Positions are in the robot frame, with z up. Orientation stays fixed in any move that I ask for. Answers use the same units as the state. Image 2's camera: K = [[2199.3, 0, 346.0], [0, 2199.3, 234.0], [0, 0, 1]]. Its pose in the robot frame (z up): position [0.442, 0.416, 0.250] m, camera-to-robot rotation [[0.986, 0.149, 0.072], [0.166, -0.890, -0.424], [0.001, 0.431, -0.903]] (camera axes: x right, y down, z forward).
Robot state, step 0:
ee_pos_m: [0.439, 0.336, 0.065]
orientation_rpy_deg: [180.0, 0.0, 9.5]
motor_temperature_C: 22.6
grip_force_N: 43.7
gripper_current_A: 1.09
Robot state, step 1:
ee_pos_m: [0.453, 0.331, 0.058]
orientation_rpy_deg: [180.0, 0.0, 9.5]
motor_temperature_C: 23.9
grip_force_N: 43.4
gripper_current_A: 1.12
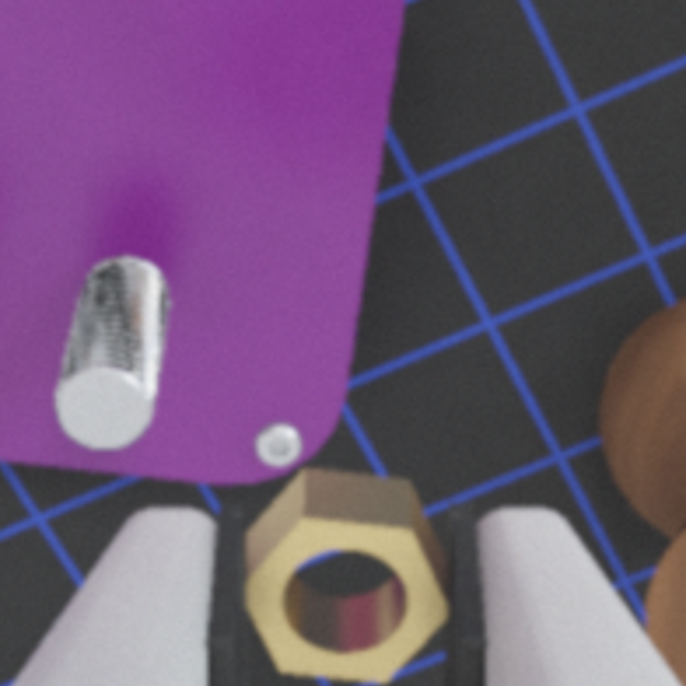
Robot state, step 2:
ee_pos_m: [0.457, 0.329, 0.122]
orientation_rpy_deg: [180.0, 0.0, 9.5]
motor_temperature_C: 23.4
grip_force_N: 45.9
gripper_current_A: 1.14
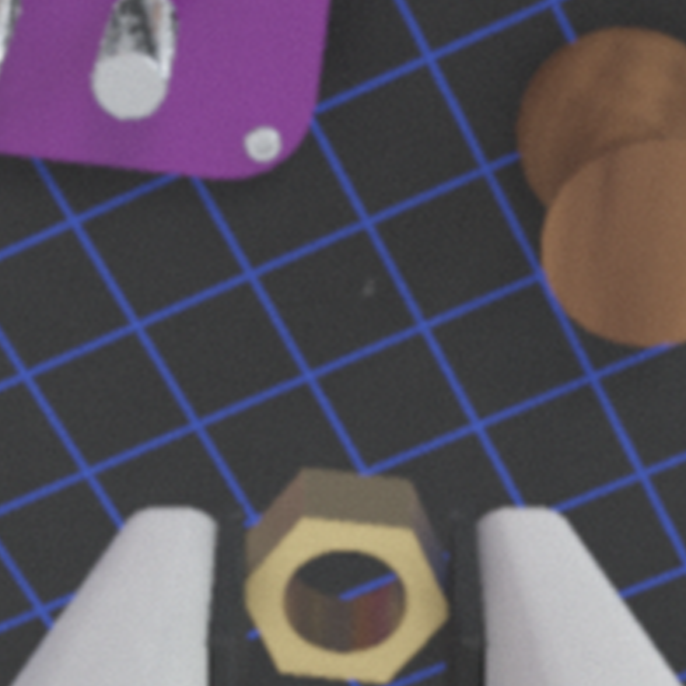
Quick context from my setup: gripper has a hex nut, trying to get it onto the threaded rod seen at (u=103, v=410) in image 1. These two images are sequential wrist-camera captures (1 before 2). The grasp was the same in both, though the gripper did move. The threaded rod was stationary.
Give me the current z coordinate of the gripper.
0.122
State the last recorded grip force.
45.9 N
